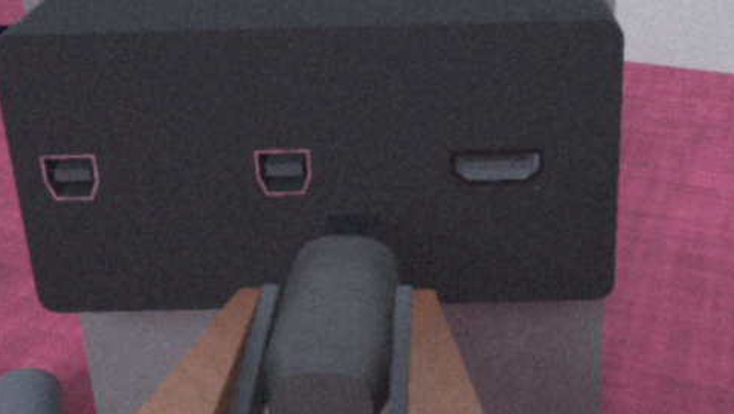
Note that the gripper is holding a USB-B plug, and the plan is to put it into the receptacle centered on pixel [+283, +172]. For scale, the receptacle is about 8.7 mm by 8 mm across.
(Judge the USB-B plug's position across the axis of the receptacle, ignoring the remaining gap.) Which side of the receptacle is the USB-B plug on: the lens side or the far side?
the lens side

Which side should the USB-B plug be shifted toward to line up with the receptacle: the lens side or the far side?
the far side

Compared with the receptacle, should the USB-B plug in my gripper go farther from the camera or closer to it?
It should go farther from the camera.

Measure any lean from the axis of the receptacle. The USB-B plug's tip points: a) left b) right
b

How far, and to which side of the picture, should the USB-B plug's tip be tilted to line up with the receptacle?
2° to the left

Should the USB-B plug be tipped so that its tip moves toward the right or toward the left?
Its tip should move toward the left.

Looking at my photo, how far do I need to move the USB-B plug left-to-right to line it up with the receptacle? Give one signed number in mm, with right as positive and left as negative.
-13.6 mm

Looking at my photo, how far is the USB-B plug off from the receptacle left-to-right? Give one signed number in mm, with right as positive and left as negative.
+13.6 mm

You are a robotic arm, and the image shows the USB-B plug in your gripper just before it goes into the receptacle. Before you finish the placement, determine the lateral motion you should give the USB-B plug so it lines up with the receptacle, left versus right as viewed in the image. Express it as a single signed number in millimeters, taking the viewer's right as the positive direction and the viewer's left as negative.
-13.6 mm

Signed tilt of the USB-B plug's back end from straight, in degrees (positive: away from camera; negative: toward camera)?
-7°

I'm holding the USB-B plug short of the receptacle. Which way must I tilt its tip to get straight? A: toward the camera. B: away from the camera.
A
